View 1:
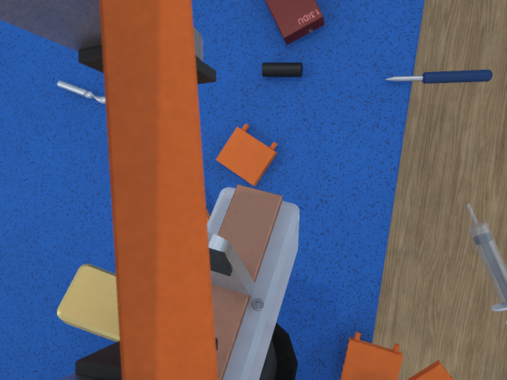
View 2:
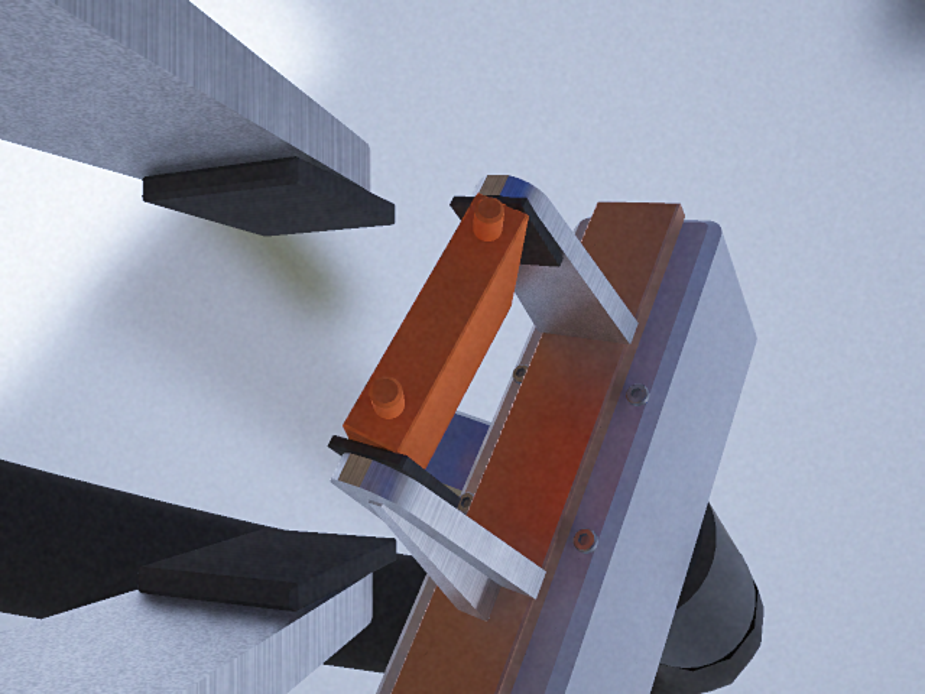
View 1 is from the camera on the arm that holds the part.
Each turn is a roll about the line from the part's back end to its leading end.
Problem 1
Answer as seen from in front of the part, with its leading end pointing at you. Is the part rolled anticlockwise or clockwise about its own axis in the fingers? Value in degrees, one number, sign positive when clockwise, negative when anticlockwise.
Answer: 4
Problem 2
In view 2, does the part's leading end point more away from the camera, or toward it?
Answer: toward
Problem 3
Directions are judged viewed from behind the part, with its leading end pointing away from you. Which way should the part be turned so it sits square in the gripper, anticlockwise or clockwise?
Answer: clockwise
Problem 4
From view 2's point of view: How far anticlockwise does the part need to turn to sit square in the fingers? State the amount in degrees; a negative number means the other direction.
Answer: 4
